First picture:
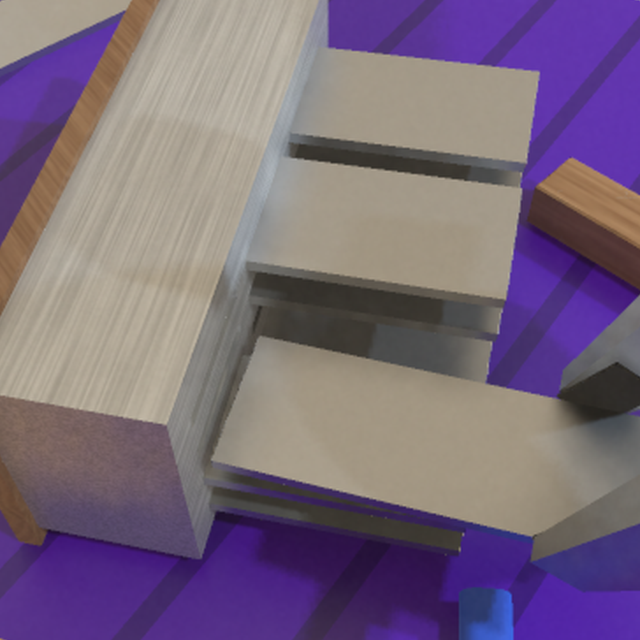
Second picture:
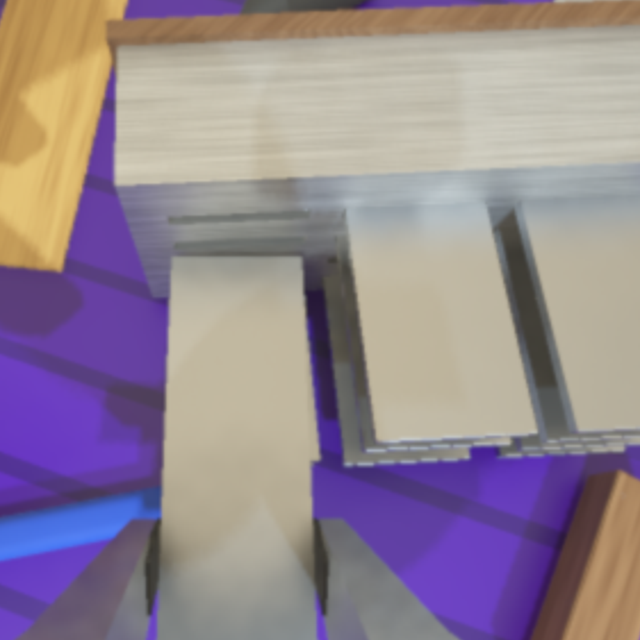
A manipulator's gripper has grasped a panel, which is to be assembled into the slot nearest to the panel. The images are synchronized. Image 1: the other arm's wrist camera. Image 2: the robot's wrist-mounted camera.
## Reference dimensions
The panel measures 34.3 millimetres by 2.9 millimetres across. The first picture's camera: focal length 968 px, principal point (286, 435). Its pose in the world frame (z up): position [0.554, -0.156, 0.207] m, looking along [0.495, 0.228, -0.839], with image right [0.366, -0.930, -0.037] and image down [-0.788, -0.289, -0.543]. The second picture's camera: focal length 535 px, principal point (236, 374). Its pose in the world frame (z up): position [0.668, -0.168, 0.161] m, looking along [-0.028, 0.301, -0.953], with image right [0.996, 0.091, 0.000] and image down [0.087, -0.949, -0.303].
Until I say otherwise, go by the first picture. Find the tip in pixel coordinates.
(236, 399)

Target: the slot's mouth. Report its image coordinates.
(220, 387)

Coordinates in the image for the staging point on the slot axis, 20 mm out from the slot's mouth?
(309, 403)

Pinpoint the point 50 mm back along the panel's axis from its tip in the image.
(462, 450)

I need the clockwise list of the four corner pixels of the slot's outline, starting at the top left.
(239, 321), (240, 331), (198, 459), (197, 449)

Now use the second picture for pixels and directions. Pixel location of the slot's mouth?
(239, 243)

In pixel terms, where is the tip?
(236, 259)

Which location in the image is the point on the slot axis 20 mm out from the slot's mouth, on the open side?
(243, 311)

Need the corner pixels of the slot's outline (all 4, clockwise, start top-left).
(173, 242), (306, 236), (304, 243), (174, 249)

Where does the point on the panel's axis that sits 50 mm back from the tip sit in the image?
(236, 444)

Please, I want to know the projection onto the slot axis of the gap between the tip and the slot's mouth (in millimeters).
3.7 mm

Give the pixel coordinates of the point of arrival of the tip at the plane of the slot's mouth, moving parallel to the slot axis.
(236, 247)

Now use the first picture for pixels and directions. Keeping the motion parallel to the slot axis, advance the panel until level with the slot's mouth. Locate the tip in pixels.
(219, 396)

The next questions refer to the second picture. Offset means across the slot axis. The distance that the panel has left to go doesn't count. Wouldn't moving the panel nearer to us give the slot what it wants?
Yes

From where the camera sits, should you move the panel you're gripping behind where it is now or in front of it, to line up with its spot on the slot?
In front

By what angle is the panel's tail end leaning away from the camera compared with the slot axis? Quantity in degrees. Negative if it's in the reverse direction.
0

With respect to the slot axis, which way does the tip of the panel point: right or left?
Right

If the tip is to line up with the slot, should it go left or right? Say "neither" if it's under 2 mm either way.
neither

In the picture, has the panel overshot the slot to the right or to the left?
It has overshot to the left.
